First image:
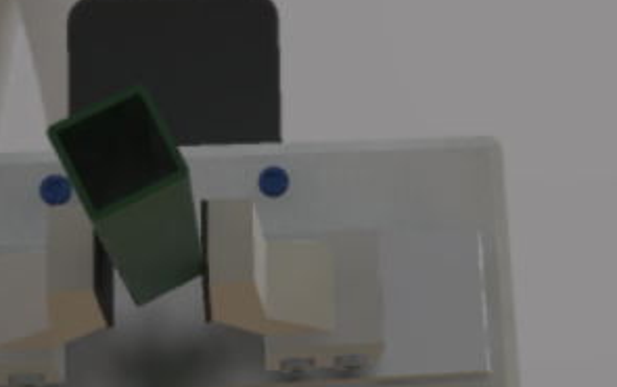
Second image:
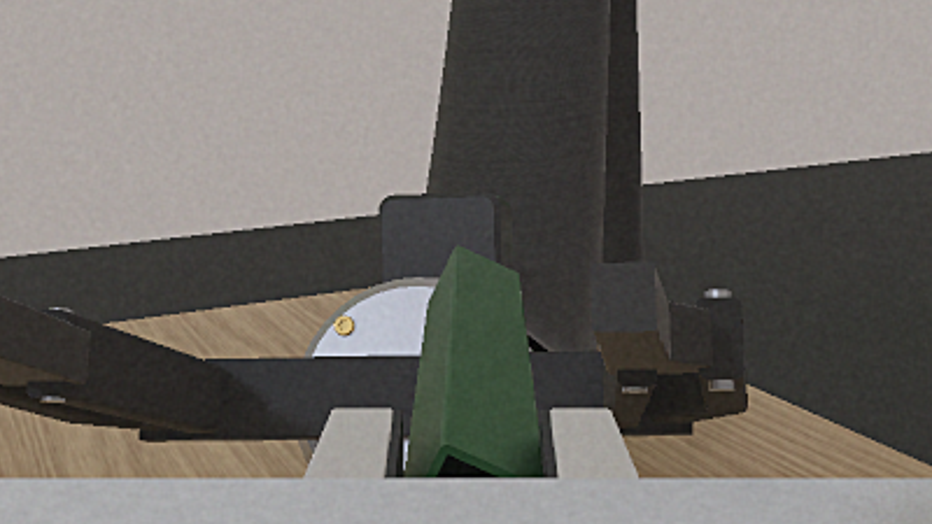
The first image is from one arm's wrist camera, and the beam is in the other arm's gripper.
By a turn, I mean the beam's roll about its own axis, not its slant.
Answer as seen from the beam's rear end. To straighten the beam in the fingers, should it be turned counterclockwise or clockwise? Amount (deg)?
25 degrees counterclockwise
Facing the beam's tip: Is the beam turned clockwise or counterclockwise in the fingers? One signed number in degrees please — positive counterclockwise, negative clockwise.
25
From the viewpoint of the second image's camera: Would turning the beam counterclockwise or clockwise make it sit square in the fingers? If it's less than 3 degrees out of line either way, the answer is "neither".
Counterclockwise
